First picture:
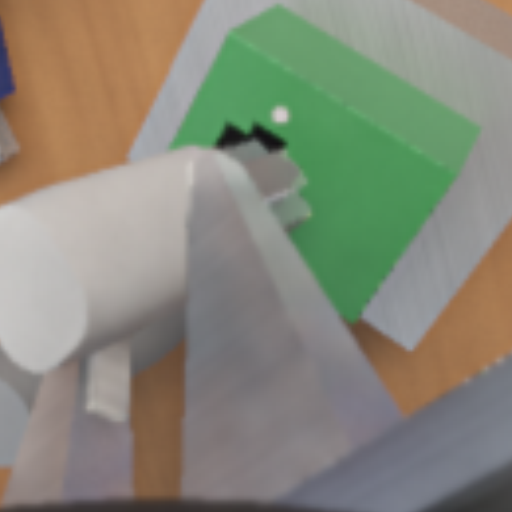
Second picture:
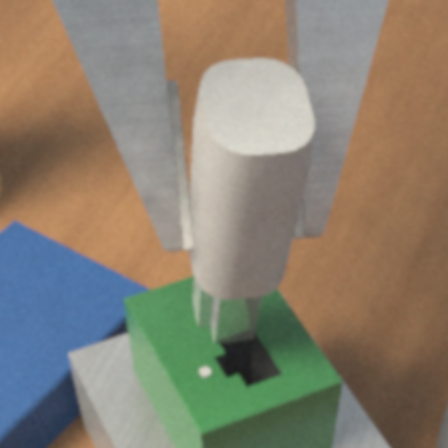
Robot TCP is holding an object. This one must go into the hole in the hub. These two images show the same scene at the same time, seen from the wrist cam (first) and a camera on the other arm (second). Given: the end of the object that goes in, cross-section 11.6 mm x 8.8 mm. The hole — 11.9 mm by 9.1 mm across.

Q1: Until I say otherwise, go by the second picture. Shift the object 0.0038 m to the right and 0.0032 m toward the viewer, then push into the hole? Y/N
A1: No. Tilt the object's rear end 5 deg to the left and 12 deg away from the viewer, pivoting on its leading end. Turn it 14 deg anticlockwise, as seen from its rear end. Then make that move, and slide it straight in.

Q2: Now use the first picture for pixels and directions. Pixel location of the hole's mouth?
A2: x=252, y=164

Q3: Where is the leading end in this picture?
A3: x=269, y=190

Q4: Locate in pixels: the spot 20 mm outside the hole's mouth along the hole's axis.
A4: x=193, y=219

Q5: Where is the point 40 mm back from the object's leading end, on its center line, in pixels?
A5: x=54, y=276

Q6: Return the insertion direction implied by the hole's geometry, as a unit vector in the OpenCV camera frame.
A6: [0.43, -0.28, 0.86]

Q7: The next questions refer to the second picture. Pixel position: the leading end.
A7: x=227, y=312

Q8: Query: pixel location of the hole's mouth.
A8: x=249, y=357

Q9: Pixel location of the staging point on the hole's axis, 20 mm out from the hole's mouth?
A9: x=251, y=267

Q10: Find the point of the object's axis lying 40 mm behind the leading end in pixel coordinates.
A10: x=253, y=132

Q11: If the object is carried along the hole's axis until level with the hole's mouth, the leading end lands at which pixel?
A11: x=227, y=343

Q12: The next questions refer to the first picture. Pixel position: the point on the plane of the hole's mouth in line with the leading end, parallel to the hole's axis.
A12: x=288, y=171

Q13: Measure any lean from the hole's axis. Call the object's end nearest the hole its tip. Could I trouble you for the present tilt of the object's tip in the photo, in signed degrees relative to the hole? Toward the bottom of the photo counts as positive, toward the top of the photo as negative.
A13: +6°

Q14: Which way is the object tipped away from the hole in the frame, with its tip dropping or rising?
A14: dropping
